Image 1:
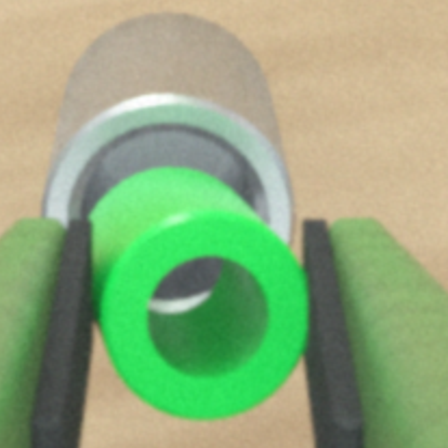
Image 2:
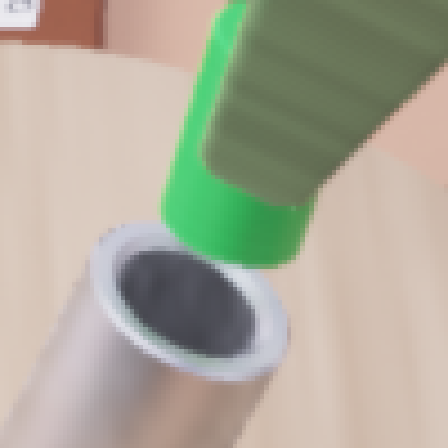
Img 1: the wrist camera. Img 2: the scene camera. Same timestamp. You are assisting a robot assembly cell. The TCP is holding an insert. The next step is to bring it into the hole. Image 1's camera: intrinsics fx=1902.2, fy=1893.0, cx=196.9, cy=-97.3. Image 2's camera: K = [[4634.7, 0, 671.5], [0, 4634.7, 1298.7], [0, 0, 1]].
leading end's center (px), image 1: (170, 259)
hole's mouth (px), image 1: (168, 221)
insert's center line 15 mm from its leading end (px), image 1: (207, 315)
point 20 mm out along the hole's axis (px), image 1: (169, 341)
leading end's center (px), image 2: (230, 225)
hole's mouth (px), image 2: (193, 296)
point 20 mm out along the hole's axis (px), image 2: (301, 93)
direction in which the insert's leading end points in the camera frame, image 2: [-0.32, 0.69, 0.65]
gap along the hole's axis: 7.1 mm
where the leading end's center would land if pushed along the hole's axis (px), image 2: (193, 295)
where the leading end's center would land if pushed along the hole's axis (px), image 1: (169, 220)
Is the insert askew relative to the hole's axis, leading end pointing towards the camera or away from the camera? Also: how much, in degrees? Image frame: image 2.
towards, 5.3°
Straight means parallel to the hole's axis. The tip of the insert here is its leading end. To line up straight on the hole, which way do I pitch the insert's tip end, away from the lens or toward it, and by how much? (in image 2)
Away from the lens, 5.3°
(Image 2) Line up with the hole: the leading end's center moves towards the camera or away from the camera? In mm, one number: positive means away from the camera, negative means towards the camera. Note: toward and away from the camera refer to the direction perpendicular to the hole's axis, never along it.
-0.1
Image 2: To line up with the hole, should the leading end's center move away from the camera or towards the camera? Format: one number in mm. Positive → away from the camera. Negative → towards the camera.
-0.1
